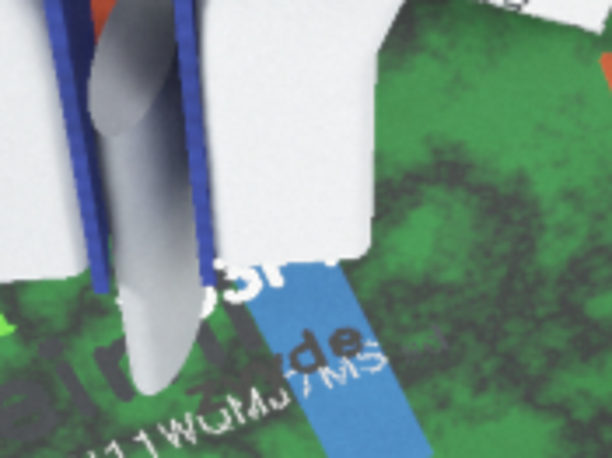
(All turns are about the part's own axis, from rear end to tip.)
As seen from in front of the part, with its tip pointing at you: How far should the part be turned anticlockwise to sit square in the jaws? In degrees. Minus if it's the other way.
-15
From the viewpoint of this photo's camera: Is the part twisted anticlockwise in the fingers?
no
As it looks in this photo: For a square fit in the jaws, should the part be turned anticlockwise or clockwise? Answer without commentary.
anticlockwise
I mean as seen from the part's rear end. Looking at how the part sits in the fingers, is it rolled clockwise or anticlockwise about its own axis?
clockwise
